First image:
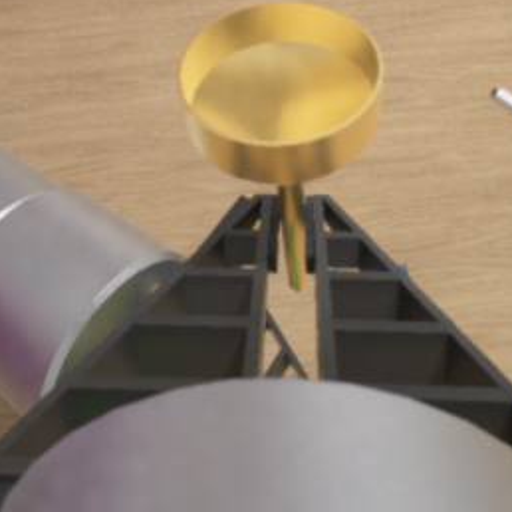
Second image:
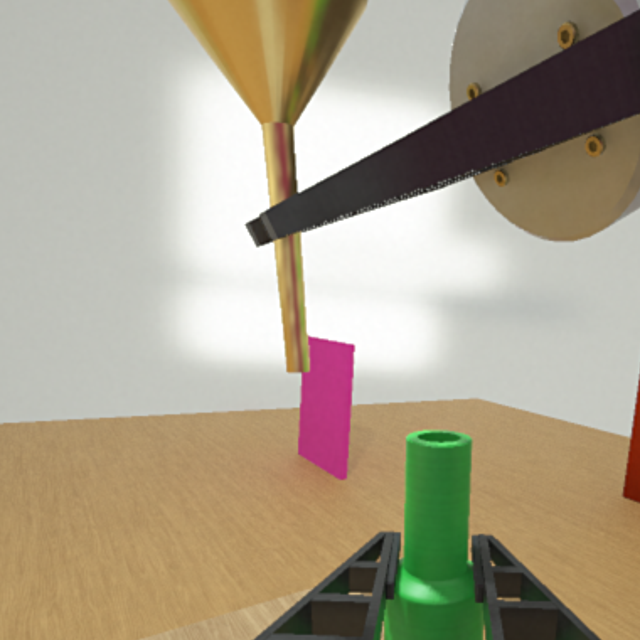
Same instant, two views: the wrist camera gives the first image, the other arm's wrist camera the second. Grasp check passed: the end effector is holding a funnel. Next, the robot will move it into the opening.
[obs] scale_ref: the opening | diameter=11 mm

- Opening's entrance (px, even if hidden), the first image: (294, 460)
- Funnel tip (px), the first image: (297, 282)
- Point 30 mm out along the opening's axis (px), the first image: (296, 434)
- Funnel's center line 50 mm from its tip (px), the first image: (287, 164)
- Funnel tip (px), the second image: (298, 370)
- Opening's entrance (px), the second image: (439, 437)
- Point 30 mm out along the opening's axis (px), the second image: (442, 316)
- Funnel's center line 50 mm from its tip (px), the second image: (276, 110)
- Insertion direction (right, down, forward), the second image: [-0.03, 0.99, 0.13]
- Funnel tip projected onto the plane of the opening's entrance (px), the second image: (299, 453)
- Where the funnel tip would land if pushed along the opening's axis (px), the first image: (297, 307)
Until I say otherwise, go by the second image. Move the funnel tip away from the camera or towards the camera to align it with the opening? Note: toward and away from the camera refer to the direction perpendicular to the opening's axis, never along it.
Away
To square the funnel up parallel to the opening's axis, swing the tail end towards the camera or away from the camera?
Away
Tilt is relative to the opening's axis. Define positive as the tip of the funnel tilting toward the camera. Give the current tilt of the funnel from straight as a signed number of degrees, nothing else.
-5
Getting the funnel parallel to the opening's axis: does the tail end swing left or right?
Right
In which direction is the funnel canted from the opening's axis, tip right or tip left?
Right
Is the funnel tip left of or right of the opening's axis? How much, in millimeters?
Left, 32.2 mm
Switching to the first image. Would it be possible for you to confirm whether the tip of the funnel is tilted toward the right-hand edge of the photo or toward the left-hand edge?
It is tilted toward the right-hand edge.
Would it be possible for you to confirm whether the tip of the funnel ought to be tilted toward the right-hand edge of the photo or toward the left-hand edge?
It ought to be tilted toward the left-hand edge.
